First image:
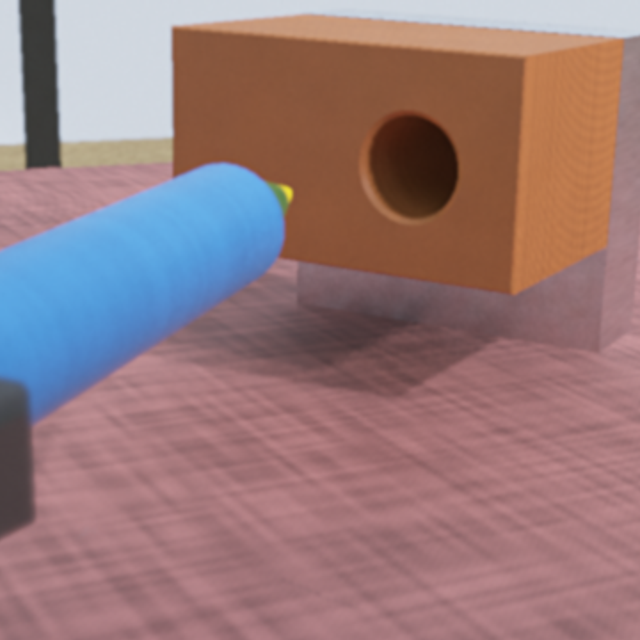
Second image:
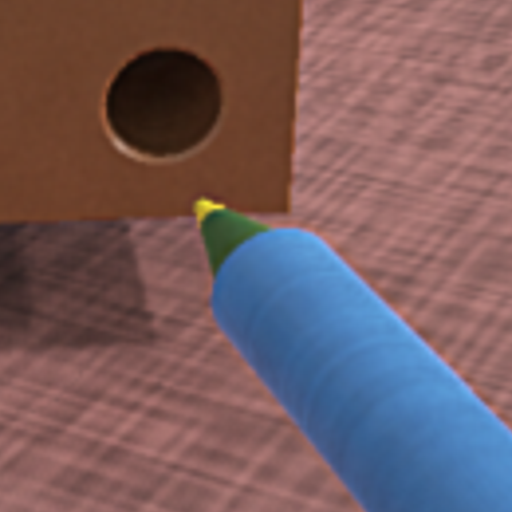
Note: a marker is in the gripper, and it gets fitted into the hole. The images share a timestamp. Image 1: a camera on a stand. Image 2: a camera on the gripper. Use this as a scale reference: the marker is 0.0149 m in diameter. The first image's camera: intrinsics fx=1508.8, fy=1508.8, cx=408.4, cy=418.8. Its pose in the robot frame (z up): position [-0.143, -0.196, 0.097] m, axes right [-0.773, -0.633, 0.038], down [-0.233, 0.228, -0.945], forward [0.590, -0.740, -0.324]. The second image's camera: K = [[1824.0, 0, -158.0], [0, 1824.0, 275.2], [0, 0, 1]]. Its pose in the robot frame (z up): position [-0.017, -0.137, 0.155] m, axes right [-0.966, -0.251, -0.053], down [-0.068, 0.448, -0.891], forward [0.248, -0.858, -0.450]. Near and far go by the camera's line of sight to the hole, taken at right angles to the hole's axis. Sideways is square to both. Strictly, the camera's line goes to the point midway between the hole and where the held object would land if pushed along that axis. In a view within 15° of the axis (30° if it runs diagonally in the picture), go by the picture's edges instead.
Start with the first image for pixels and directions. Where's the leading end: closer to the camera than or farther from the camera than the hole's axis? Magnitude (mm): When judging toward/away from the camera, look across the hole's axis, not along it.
0.4 mm closer
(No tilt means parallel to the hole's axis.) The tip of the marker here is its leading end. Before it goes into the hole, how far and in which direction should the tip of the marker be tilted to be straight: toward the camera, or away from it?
12° toward the camera
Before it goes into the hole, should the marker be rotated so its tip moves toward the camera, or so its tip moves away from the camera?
It should be rotated so its tip moves toward the camera.
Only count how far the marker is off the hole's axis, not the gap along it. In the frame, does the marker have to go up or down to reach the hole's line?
It has to go down in the frame.
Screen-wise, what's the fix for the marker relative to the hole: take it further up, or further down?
Take it further down on the screen.
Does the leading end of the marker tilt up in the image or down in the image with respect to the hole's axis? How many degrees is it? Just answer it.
4 degrees up
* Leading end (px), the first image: (286,193)
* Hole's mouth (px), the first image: (409,168)
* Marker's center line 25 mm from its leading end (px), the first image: (219,228)
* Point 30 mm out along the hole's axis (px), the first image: (312,196)
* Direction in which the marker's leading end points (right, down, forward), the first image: [0.25, -0.31, 0.92]
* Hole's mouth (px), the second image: (164,105)
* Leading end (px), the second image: (200,205)
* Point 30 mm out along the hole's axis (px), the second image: (193,193)
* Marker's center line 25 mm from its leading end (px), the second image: (281,296)
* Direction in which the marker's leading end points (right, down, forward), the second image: [-0.18, -0.44, 0.88]
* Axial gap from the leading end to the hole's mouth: 36.6 mm
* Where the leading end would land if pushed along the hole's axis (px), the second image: (163,95)
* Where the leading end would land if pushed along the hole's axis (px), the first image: (409,158)
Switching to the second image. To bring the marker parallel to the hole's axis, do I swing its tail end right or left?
Left
